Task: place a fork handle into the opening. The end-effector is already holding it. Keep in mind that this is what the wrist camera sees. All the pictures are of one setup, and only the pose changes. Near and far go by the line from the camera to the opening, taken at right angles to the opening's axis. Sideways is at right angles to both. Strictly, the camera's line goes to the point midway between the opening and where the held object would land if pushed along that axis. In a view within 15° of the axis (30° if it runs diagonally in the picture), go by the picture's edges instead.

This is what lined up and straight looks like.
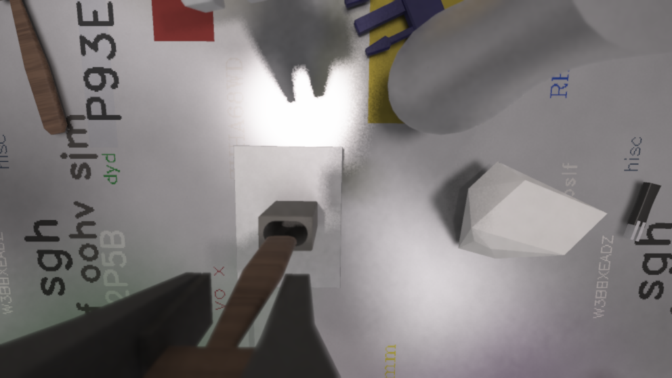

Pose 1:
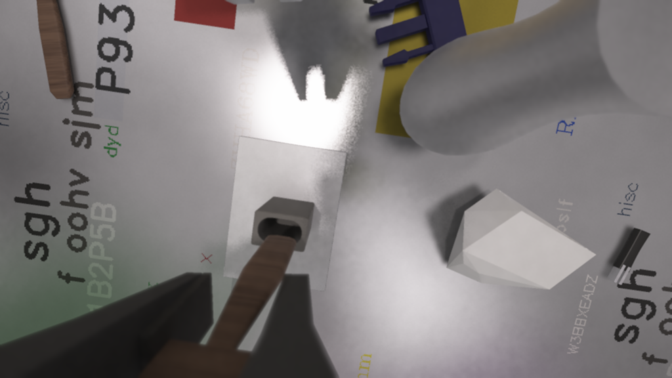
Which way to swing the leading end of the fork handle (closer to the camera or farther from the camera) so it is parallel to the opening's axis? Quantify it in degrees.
0 degrees
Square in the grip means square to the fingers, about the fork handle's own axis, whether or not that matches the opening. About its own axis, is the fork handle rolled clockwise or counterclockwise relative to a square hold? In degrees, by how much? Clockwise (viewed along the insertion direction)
clockwise, 8 degrees
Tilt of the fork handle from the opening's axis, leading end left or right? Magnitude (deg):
0 degrees

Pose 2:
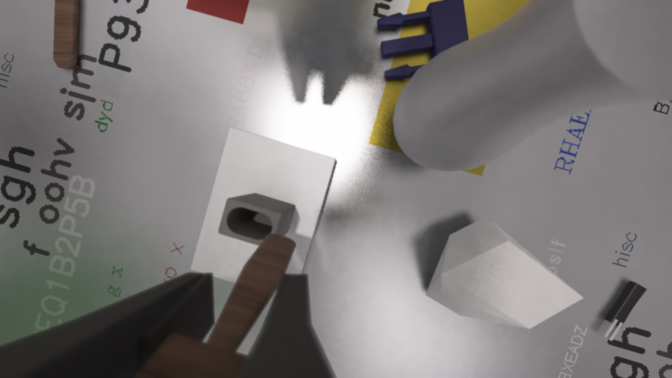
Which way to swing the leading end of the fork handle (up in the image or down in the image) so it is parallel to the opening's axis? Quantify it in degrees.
down, 5 degrees
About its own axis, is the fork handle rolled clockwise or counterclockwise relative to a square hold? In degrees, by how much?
clockwise, 18 degrees
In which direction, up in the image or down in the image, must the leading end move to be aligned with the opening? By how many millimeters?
up, 6 mm
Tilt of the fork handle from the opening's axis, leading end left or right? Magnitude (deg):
left, 2 degrees

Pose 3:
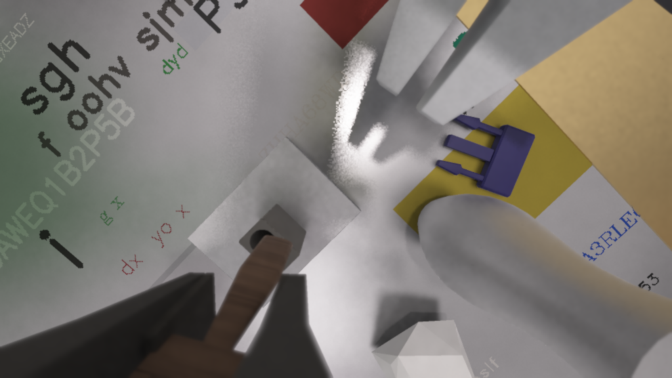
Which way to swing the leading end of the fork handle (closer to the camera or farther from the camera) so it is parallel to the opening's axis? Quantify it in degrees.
0 degrees
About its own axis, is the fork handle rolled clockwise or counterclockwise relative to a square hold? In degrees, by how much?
clockwise, 15 degrees
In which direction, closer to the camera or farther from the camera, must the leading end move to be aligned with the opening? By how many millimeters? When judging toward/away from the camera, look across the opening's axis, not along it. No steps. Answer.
farther, 9 mm
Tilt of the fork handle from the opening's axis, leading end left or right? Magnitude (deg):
0 degrees

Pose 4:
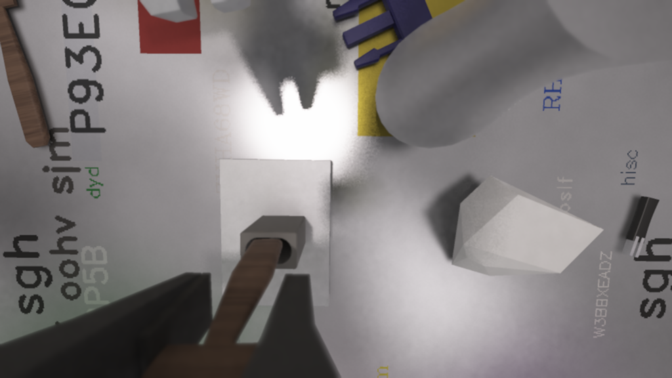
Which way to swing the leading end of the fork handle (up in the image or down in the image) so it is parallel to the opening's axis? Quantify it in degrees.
down, 1 degree
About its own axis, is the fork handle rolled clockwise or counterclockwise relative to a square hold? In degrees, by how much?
0 degrees
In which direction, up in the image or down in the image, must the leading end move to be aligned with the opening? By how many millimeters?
down, 4 mm
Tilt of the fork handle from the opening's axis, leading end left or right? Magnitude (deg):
left, 4 degrees

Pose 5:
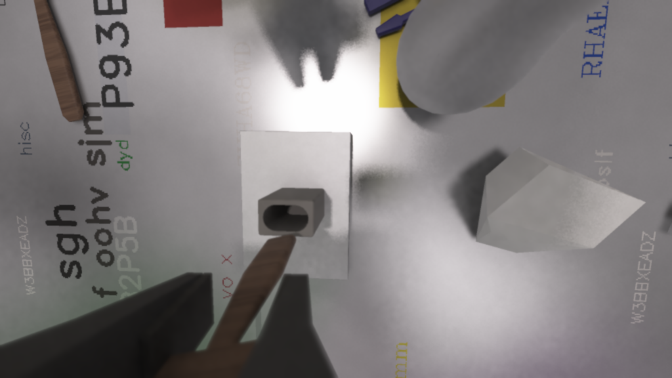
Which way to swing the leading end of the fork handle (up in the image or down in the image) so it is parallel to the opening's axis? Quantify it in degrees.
0 degrees
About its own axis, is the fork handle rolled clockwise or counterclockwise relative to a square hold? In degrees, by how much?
counterclockwise, 12 degrees
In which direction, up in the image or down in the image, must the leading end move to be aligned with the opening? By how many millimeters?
up, 8 mm
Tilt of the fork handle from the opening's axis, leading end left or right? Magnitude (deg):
left, 5 degrees

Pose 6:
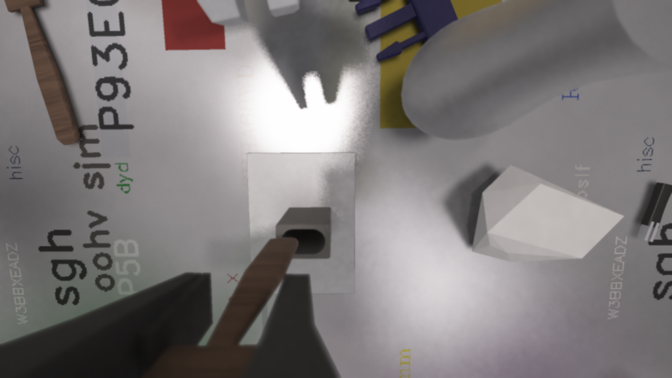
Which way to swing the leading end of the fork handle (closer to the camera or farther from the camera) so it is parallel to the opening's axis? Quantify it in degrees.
closer, 1 degree
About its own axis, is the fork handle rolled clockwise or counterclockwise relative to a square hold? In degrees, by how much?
counterclockwise, 3 degrees
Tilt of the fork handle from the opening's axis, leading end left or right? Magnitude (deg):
right, 1 degree

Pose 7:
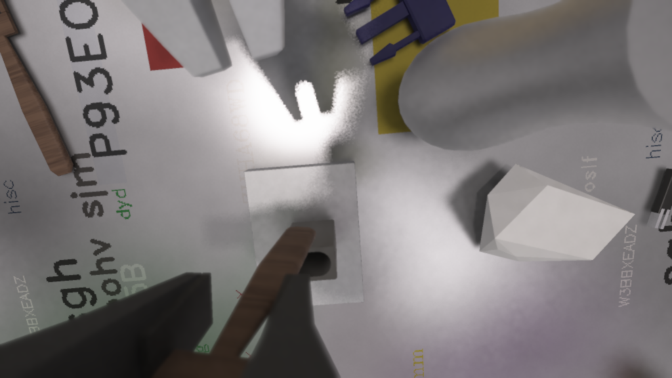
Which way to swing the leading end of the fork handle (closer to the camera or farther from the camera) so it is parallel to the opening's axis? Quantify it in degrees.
farther, 2 degrees
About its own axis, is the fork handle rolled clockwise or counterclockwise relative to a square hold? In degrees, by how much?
clockwise, 2 degrees
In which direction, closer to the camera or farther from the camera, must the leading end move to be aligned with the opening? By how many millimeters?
farther, 17 mm
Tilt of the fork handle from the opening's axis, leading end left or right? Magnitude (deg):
right, 6 degrees
